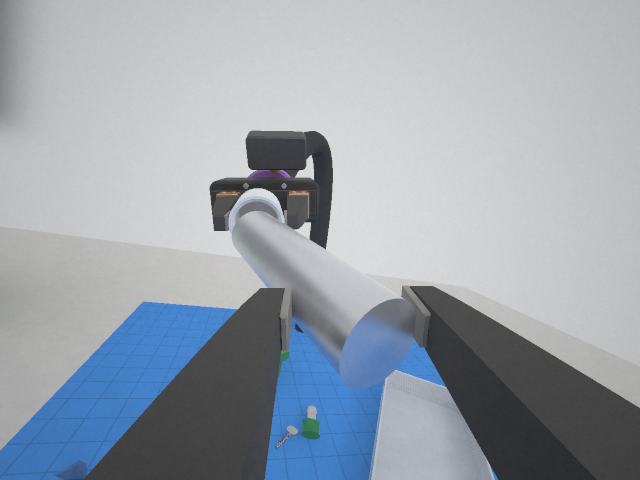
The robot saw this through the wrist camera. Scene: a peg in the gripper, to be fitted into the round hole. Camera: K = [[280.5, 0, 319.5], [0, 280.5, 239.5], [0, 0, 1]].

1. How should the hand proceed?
Tilt the peg's tail end 20° to the left and 4° toward the top of the picture, pivoting on its leading end. Then slide it straight in.
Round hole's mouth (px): [257, 223]
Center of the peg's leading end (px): [256, 234]
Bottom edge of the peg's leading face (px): [257, 257]
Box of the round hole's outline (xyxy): [234, 202, 278, 244]
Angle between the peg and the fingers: 29°
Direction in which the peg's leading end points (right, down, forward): [-0.51, -0.30, 0.81]

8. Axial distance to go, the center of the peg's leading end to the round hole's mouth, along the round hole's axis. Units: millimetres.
Unclear from nearly end-on: about 12 to 31 mm. A look from the side would help.
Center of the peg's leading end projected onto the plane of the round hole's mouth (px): [257, 223]
